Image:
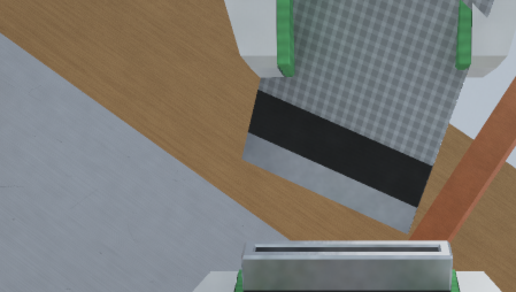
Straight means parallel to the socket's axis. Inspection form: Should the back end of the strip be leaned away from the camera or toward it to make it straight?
The back end should be leaned 11° away from the camera.
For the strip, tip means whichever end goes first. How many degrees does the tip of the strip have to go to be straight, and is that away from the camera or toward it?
11°, toward the camera
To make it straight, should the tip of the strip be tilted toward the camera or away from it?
The tip should be tilted 11° toward the camera.
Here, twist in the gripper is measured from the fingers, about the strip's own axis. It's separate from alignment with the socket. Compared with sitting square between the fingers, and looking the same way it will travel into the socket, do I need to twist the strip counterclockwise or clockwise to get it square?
counterclockwise
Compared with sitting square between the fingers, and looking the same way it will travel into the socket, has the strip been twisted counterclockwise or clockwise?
clockwise
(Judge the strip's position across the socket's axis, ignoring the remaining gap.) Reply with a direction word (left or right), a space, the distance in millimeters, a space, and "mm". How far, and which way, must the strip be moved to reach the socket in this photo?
right 2.9 mm
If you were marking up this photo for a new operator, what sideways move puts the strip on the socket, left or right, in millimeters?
Right, 2.9 mm
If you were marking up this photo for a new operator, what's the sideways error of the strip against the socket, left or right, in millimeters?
Left, 2.9 mm
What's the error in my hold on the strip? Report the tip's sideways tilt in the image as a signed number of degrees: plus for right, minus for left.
-15°
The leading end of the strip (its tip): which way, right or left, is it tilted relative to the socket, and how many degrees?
Left, 15°
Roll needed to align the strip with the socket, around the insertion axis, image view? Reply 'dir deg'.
ccw 21
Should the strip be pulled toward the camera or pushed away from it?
pushed
